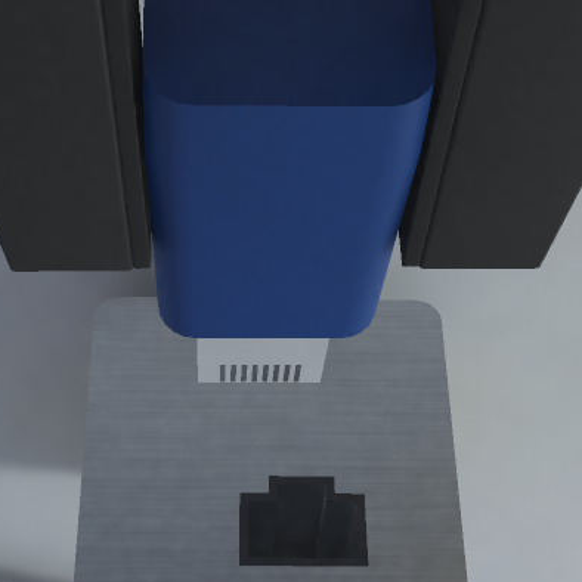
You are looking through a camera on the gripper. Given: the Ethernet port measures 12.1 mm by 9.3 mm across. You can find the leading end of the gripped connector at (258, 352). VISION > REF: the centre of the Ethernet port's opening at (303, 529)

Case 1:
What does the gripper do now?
Tilt the gripped connector's rear end 8.1° away from the viewer, pivoting on its leading end. Move the gripped connector 6.2 mm to the right and 7.5 mm toward the viewer. Then guide it straight in.
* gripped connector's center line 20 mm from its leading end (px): (268, 233)
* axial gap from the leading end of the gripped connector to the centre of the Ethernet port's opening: 21.5 mm
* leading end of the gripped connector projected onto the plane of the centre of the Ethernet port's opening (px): (252, 465)
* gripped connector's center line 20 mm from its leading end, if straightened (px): (265, 203)
